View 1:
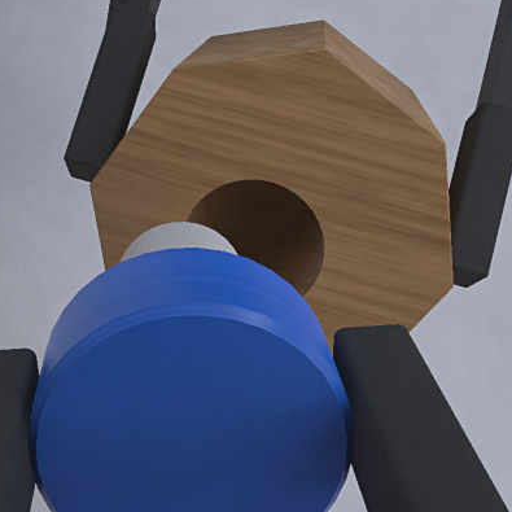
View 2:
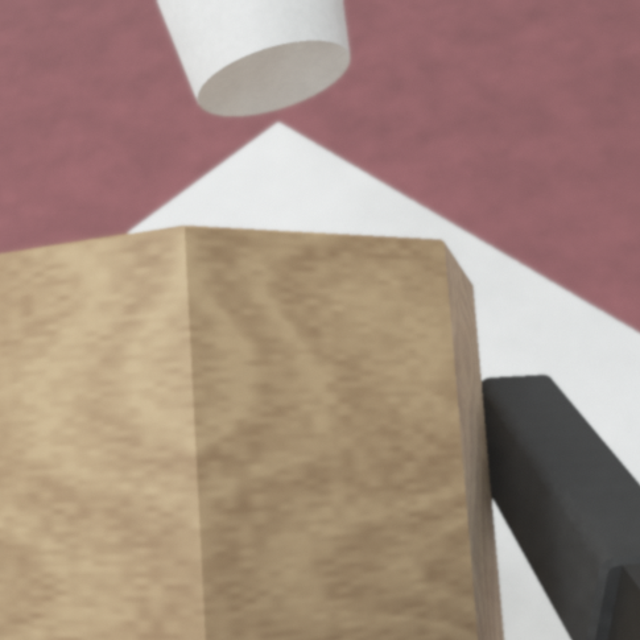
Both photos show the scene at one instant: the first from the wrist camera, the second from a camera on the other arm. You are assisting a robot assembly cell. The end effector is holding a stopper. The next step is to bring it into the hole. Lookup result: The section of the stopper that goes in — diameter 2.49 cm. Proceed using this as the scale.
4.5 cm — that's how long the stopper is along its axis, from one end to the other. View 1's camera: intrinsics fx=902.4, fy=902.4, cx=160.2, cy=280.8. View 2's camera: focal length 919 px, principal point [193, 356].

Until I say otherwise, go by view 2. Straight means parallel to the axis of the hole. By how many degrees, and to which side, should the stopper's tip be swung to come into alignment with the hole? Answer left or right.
10 degrees, left
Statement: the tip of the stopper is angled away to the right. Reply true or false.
true
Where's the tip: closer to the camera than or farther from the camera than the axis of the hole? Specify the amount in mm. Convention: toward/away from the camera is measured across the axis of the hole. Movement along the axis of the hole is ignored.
0 mm
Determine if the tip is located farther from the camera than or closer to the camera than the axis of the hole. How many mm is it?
0 mm
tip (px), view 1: [180, 281]
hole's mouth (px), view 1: [251, 249]
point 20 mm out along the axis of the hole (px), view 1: [243, 289]
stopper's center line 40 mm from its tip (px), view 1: [189, 428]
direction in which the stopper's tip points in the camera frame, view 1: [-0.01, -0.41, 0.91]
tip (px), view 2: [273, 81]
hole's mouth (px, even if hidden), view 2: [206, 301]
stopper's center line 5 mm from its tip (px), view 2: [263, 43]
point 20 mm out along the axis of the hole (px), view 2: [197, 140]
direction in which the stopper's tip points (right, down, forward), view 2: [0.23, 0.96, -0.13]
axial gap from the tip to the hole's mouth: 27 mm
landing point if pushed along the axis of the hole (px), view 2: [286, 295]
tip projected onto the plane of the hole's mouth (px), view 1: [201, 229]
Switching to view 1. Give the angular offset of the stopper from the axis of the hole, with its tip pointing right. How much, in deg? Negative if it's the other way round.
-10
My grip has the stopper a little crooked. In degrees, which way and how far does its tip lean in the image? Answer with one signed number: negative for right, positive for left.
10°
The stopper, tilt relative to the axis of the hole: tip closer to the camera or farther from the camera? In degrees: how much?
closer, 1°
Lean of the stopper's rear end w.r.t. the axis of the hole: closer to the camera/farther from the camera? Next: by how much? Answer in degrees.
farther, 1°
